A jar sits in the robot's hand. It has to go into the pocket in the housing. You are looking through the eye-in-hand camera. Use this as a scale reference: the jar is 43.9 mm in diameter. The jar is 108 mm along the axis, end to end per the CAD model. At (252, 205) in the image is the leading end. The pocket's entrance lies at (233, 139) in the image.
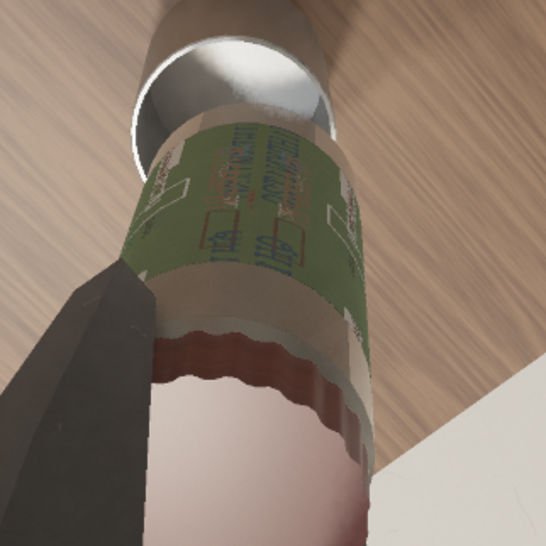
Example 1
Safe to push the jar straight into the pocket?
No. Swing the jar's back end 3° right, pivoting on its leading end. Move the jar 0.0042 m left. Then push it straight in.
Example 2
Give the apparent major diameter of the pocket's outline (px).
195 px
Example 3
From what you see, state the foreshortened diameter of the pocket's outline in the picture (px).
187 px
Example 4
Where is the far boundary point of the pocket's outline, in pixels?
(232, 230)
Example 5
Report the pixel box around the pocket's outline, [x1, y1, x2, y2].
[135, 41, 330, 230]
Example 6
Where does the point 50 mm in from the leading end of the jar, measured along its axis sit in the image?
(237, 314)
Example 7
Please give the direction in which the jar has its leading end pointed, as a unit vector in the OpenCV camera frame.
[0.03, -0.52, 0.86]
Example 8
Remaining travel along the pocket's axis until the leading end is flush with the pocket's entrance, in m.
0.0392 m
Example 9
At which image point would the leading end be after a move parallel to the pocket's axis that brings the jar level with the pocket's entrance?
(251, 140)
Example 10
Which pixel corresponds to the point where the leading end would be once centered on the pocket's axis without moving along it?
(231, 204)
